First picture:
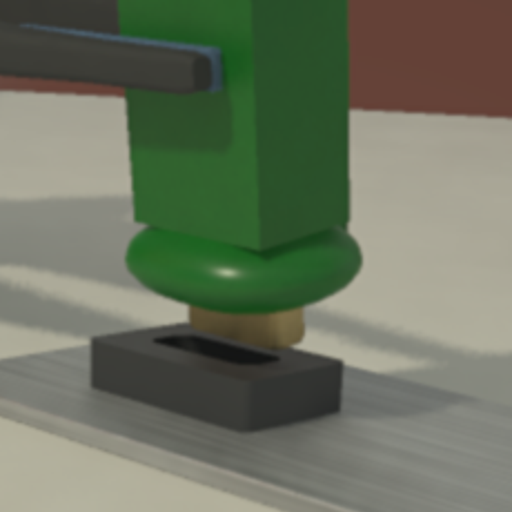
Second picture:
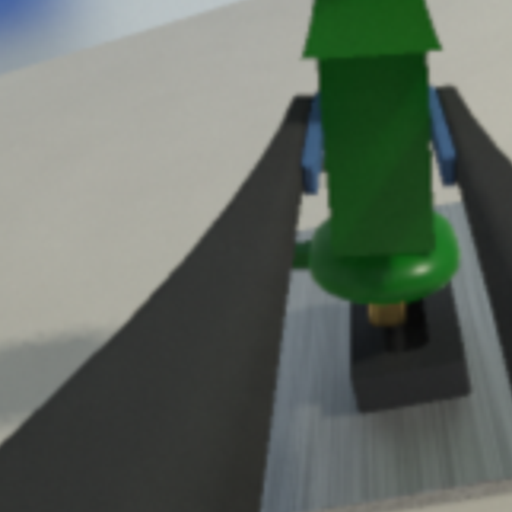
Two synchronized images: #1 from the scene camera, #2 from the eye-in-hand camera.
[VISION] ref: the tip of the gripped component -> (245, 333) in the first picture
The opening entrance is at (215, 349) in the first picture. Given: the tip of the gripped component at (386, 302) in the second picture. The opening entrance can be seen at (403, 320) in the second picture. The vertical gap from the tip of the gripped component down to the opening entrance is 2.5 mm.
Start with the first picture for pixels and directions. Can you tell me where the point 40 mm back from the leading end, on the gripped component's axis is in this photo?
(233, 26)

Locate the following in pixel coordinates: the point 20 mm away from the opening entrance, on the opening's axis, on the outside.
(220, 201)

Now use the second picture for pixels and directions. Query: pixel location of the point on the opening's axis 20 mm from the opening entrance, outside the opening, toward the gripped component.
(383, 222)

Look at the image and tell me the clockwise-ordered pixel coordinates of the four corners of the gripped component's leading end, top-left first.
(370, 281), (400, 279), (405, 325), (371, 327)

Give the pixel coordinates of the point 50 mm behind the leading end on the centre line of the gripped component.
(370, 34)

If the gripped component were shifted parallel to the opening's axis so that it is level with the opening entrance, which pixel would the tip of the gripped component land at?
(389, 313)

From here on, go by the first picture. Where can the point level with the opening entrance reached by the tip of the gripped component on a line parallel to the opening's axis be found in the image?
(245, 351)

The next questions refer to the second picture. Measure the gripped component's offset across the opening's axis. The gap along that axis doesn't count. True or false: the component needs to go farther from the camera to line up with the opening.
False

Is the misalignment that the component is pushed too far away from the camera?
Yes

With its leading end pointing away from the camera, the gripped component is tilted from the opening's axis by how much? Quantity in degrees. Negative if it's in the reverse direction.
-0.5

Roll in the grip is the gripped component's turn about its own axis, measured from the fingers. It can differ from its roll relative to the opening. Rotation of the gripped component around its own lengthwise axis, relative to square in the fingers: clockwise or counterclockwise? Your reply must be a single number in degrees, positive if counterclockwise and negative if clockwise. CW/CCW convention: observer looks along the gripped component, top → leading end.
0.0

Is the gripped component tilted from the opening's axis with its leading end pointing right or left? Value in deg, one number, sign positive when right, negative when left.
-7.7

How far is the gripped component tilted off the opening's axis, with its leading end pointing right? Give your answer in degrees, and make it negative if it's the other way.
-7.7

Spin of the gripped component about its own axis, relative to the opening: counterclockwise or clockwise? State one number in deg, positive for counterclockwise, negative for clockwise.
0.0
